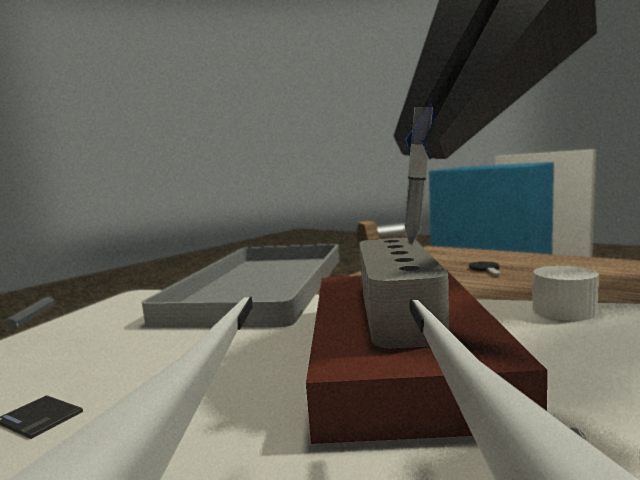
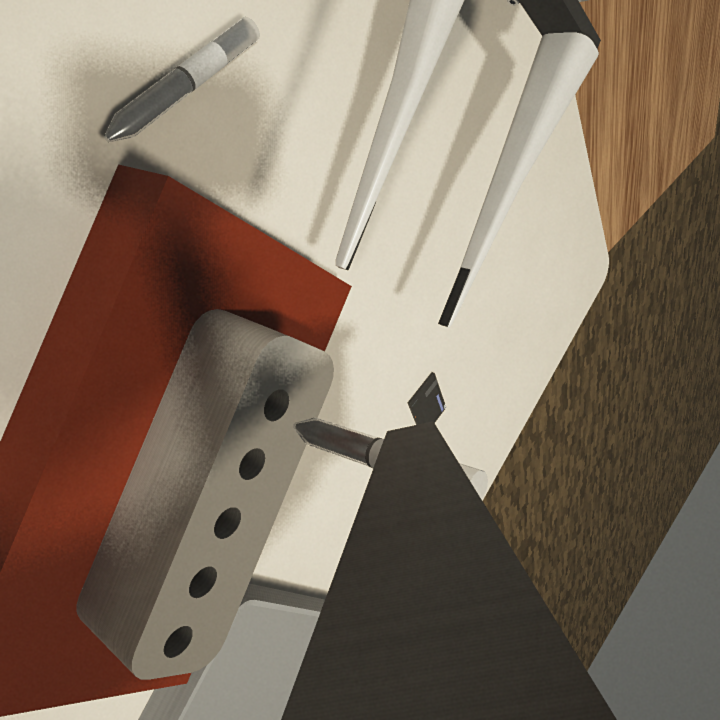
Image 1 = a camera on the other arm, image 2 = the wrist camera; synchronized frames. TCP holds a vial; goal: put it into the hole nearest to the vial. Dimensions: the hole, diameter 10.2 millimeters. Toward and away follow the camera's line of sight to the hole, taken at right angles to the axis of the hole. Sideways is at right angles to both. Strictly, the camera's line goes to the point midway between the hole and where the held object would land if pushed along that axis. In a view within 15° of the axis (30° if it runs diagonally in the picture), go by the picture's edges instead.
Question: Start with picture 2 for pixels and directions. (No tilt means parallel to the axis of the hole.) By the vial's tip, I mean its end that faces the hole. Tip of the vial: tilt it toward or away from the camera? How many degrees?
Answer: Toward, 7°
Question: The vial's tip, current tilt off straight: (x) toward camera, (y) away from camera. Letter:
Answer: y
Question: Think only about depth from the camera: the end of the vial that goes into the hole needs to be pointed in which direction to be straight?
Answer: Toward the camera
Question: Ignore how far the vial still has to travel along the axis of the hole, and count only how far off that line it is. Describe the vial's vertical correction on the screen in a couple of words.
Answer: Move it up
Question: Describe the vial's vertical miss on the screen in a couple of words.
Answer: Too far down
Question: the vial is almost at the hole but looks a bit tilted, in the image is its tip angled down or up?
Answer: its tip is angled down.
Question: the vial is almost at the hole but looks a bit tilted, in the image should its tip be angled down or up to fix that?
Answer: its tip should be angled up.
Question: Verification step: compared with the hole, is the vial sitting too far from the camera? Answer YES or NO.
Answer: NO
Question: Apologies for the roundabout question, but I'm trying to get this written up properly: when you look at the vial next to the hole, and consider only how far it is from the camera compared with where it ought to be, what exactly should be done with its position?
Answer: Move it farther from the camera
